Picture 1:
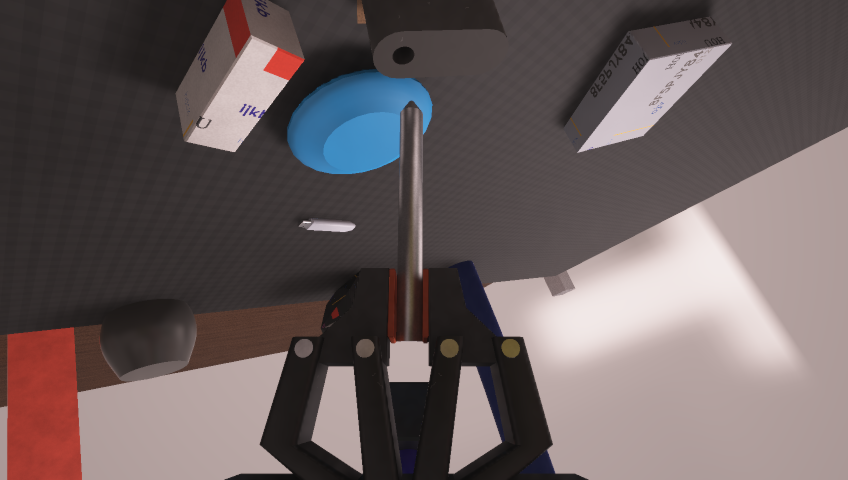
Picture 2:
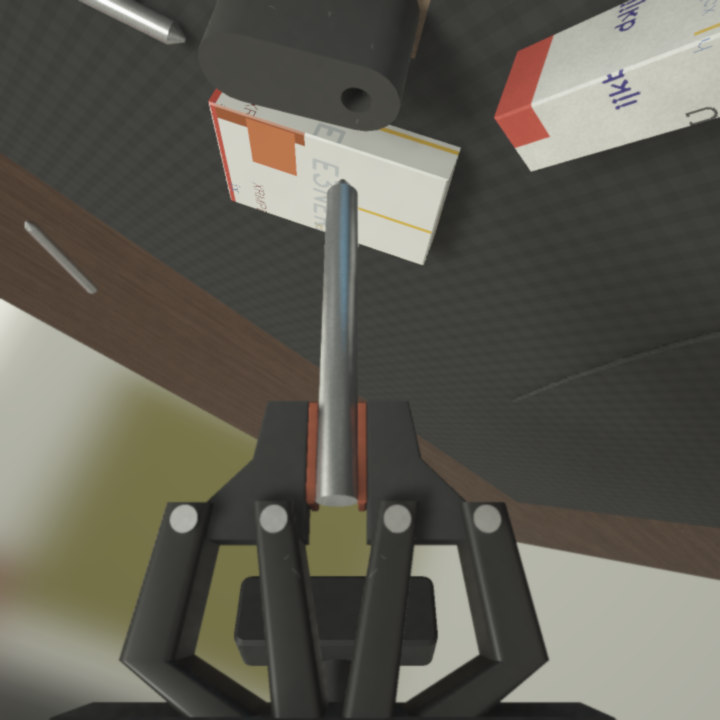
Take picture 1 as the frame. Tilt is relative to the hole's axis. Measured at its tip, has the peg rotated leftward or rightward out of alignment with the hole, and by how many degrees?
Rightward, 12°
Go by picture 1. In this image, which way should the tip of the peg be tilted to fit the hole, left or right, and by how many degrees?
Left, 12 degrees
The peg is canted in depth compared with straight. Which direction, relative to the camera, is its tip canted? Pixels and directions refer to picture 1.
Toward the camera
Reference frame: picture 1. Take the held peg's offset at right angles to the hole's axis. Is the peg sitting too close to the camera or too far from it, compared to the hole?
Too close
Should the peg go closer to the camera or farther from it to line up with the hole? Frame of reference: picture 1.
Farther
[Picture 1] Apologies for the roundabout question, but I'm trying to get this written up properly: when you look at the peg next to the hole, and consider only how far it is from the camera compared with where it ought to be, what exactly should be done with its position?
Move it farther from the camera
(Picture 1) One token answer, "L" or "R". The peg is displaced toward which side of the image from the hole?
L
